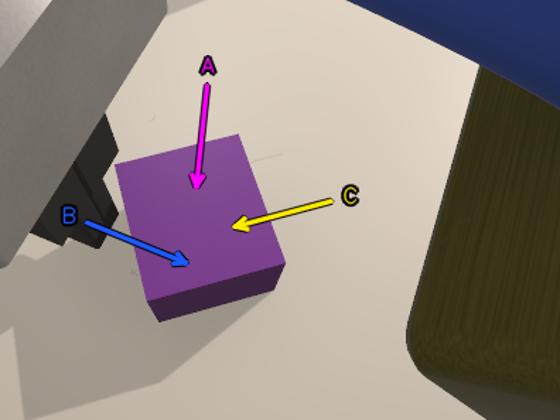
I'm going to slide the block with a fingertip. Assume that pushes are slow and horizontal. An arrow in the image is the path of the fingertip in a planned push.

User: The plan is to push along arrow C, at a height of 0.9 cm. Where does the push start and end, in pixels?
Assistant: From (330, 201) to (235, 226)

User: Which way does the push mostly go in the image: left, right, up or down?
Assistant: left

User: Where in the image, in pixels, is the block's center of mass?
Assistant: (197, 230)

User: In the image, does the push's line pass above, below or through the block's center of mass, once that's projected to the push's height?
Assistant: Through it

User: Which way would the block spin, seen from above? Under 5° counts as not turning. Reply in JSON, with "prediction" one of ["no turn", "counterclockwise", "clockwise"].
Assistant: {"prediction": "no turn"}
